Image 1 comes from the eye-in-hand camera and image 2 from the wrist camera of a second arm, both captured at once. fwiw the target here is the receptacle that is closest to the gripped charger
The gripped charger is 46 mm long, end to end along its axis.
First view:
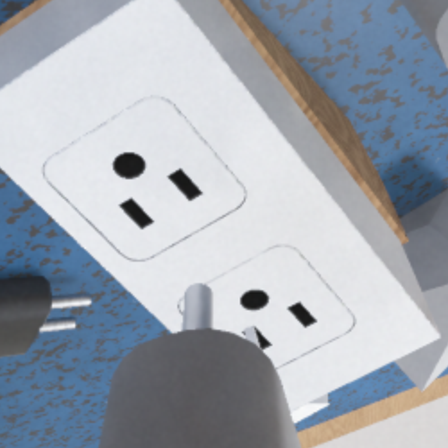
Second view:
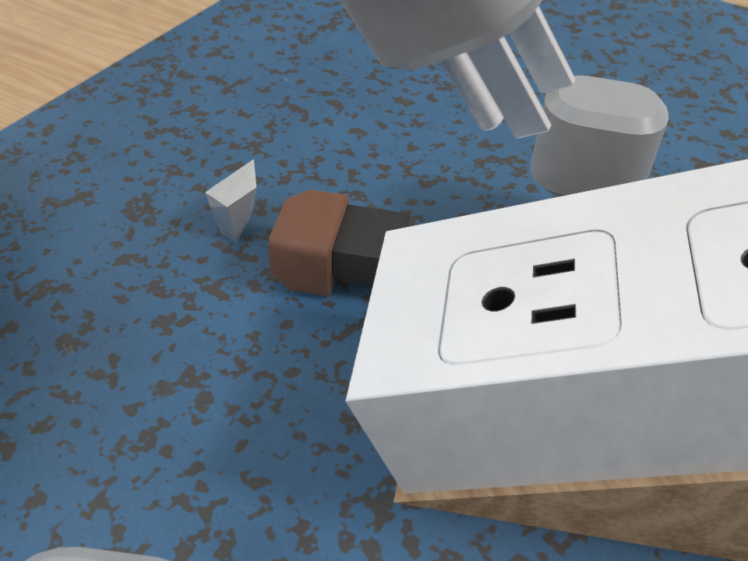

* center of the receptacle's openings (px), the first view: (146, 184)
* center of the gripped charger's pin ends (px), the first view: (208, 323)
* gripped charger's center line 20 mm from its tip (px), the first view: (207, 423)
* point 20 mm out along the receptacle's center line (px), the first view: (144, 255)
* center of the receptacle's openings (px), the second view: (527, 294)
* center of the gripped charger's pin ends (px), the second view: (521, 116)
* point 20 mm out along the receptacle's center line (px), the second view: (499, 217)
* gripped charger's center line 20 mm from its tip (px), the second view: (466, 18)
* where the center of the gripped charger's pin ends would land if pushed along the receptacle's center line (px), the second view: (565, 260)
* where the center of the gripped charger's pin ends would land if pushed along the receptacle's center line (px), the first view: (198, 187)
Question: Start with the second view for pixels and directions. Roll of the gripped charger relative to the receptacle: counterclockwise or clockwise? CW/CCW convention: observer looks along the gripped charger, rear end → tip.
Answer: clockwise
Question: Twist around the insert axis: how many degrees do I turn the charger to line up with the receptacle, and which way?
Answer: 19°, counterclockwise
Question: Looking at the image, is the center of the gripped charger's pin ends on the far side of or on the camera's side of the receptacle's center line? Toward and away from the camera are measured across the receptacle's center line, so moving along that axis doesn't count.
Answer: far side
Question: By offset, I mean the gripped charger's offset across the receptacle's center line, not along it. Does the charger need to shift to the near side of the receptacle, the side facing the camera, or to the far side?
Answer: near
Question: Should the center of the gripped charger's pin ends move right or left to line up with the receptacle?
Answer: left
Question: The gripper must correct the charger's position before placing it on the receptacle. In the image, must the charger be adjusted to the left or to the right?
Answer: To the left
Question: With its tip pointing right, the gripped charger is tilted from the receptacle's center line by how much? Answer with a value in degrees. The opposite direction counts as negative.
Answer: 10
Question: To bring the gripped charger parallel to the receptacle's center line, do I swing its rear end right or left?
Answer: right
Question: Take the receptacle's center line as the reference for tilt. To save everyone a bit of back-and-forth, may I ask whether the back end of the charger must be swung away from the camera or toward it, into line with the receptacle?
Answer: Toward
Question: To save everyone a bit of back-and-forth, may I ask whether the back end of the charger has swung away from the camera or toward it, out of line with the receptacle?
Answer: Away
